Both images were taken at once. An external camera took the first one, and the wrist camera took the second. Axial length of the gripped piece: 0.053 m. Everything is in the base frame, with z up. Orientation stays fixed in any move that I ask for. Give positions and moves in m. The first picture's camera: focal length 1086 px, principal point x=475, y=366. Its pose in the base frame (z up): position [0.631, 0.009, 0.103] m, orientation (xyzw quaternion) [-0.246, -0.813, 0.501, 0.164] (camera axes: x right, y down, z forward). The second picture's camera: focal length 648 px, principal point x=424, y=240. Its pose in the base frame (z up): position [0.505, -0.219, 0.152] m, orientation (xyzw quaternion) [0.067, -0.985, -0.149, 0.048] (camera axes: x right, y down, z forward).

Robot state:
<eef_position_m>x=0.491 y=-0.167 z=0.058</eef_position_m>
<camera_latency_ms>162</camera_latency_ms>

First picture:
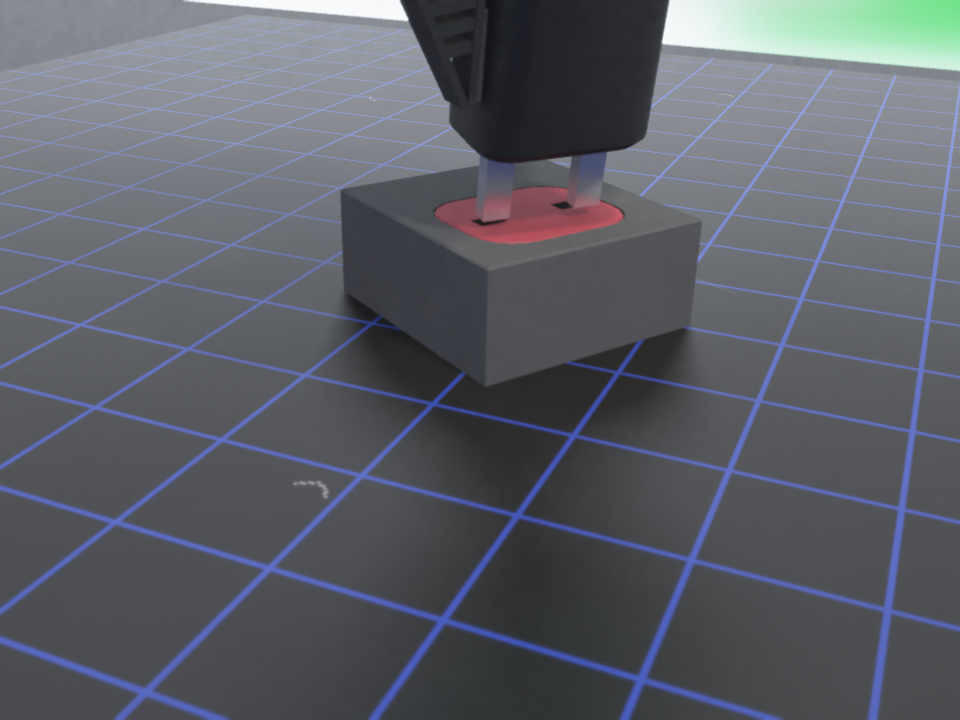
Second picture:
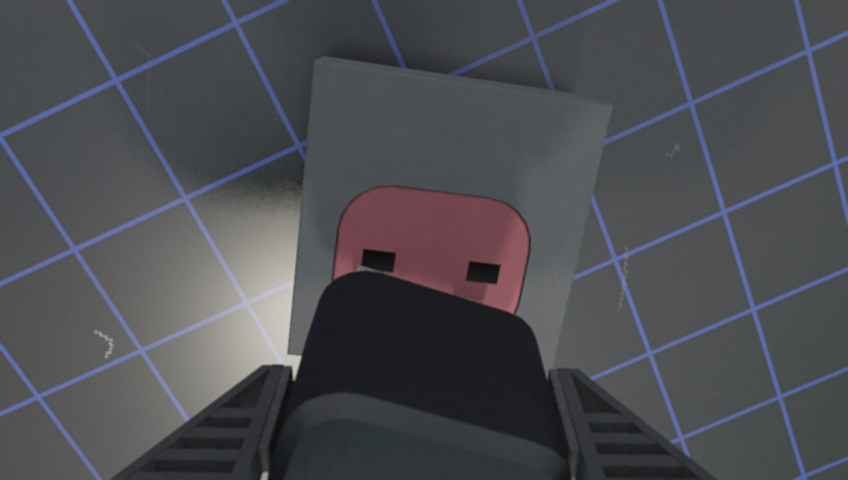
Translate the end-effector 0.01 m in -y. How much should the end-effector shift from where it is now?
x=0.000 y=-0.010 z=0.000
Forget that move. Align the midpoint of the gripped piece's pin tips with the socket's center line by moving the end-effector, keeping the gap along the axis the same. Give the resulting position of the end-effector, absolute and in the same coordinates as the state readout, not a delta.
x=0.490 y=-0.172 z=0.058
